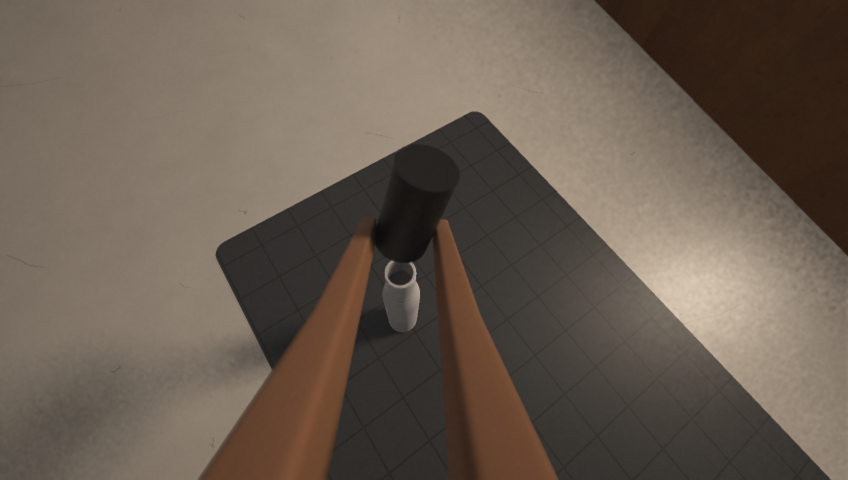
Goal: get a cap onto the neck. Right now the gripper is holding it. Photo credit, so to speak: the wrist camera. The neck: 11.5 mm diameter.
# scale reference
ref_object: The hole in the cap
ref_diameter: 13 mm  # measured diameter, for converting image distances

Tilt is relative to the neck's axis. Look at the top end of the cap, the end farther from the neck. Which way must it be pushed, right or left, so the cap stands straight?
Left
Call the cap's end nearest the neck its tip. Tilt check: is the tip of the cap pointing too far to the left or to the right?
left
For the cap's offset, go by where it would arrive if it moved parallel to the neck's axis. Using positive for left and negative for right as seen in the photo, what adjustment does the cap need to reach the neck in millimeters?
+0.6 mm
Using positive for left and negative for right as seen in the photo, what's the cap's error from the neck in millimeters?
-0.6 mm
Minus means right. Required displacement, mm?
0.6 mm
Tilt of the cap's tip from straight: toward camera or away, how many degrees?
Toward, 13°
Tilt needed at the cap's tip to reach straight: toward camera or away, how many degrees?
Away, 13°
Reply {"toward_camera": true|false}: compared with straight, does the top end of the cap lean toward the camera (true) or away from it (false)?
{"toward_camera": false}
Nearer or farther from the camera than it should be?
farther
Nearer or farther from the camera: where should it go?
nearer
